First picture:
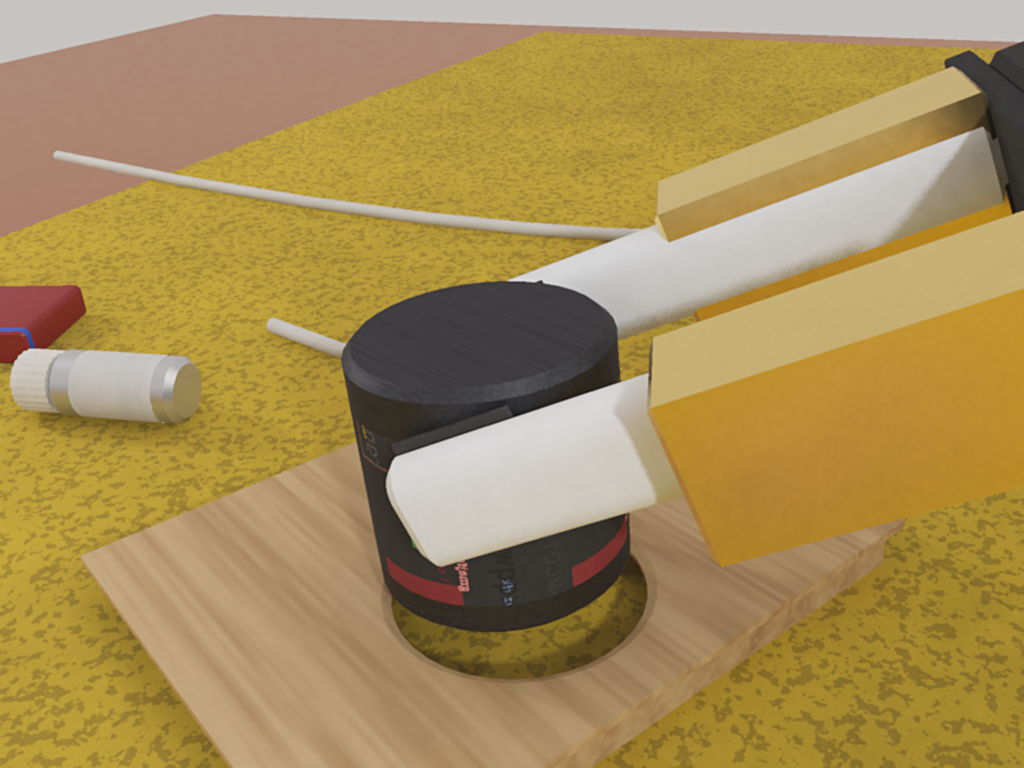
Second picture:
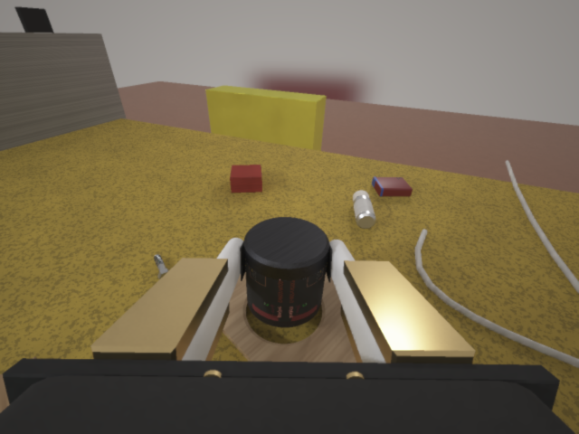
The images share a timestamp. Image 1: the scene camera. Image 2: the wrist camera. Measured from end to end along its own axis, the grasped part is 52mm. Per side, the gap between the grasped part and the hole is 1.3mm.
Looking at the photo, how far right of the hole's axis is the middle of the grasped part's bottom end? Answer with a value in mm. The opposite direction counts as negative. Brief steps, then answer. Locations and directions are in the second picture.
Leading end at (284, 297), hole at (284, 307)
Gap along the axis ≈ 7.5 mm
Pushed straight in, it lands at (284, 304)
Its miss has a component of 0.2 px left
Scale that way ≈ 1.39 px/mm
Offset = 0.2 / 1.39 = 0.1 mm
Answer: -0.1

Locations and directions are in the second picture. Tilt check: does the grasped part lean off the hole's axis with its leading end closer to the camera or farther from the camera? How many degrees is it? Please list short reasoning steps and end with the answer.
If it were straight, the grasped part would be seen about 40° from end-on
It's seen about 42° from end-on
Its tail end leans 42 - 40 = 2° farther from the camera, so its leading end points closer to the camera
Answer: Closer, 2 degrees

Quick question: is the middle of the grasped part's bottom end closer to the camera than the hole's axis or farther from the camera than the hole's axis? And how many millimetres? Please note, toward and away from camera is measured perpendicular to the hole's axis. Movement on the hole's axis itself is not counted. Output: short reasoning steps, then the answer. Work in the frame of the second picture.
The second picture: leading end at (284, 297), hole at (284, 307)
The first picture: leading end at (506, 556), hole at (518, 584)
Let g be the gap along the axis, d the offset away from the second picture's camera, and s the offset to the right in the second picture
s ≈ -0.1 mm
In the second picture it looks 6.3 mm out along the axis: 0.61 g + 0.79 d = 6.3
In the first picture it looks -2.1 mm across the axis (right is positive): -0.98 d + 0.17 s = -2.1
Solving: g = 7.6 mm, d = 2.1 mm
Answer: Farther, 2.1 mm
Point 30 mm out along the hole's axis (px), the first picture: (511, 465)
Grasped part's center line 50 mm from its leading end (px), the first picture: (478, 340)
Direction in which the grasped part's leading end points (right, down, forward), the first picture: [0.10, 0.89, 0.45]
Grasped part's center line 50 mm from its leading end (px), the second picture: (286, 240)
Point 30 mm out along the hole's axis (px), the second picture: (285, 277)
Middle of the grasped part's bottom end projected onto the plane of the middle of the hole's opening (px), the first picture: (508, 584)
